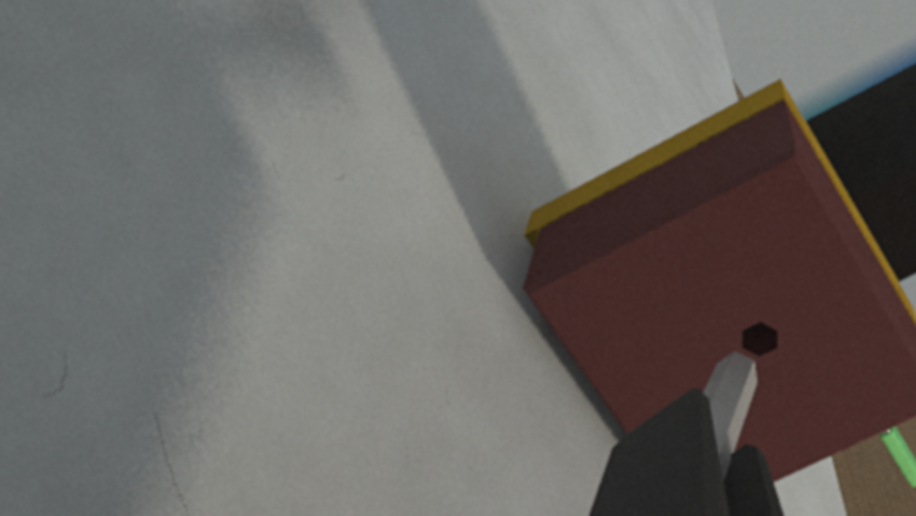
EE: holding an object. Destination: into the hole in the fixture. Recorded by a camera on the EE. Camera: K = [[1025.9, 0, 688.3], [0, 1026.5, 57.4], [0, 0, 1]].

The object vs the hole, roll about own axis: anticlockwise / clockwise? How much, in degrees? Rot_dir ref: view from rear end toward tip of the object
10° anticlockwise

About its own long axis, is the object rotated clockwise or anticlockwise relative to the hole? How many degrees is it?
10° anticlockwise

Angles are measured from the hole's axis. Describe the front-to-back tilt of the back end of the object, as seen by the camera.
Leaning toward the camera

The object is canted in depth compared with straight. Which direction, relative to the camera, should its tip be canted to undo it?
Toward the camera
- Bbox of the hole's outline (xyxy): [742, 322, 777, 355]

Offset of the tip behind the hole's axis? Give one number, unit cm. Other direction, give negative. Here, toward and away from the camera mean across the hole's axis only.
-1.3

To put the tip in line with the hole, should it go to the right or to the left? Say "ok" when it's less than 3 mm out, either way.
Right
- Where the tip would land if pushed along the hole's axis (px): x=731, y=286
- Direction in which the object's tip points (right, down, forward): [0.17, 0.00, 0.99]
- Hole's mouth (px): x=760, y=339
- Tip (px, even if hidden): x=737, y=371
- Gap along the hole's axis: 2.8 cm
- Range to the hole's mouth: 21.4 cm
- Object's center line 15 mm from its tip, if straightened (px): x=741, y=429

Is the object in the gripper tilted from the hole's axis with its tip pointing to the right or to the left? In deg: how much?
8° right
